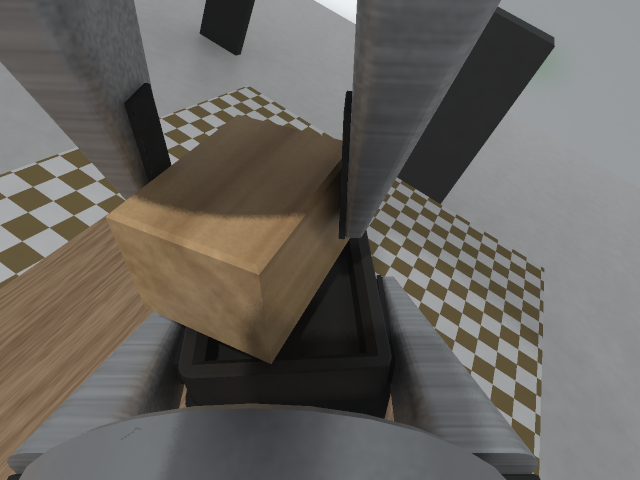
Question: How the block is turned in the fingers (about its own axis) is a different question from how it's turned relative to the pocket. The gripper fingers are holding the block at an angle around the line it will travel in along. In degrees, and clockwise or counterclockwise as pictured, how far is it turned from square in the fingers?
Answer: 20 degrees, clockwise

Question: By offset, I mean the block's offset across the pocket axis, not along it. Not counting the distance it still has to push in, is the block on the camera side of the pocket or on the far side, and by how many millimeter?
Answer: On the far side, 2 mm.

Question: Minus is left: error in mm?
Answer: -7 mm

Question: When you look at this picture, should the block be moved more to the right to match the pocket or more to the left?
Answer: right

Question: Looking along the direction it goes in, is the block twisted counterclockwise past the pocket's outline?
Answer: No.

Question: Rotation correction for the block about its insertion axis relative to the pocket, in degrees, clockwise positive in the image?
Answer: -29

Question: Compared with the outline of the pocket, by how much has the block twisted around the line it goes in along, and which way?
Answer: Clockwise, 29°.
